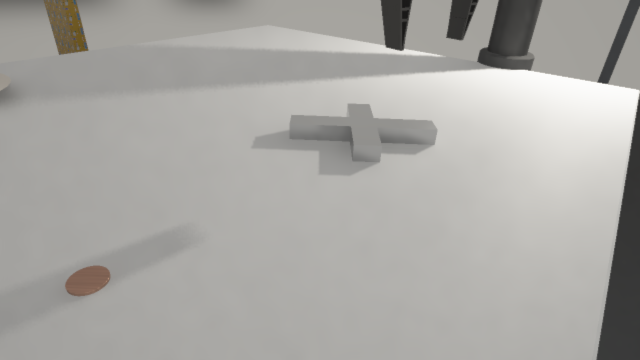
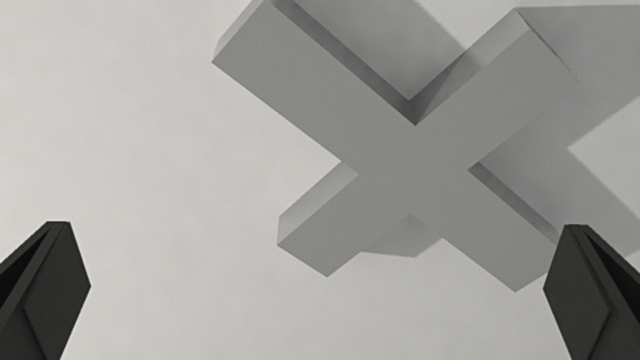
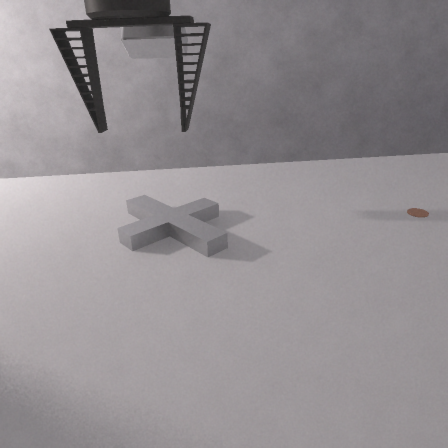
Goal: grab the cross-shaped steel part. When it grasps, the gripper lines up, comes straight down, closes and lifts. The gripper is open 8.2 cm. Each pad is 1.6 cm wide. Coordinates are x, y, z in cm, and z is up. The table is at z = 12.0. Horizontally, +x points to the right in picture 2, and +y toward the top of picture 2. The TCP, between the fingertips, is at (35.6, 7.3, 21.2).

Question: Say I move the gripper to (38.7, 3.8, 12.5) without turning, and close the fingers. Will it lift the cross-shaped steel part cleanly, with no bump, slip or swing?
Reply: Yes.
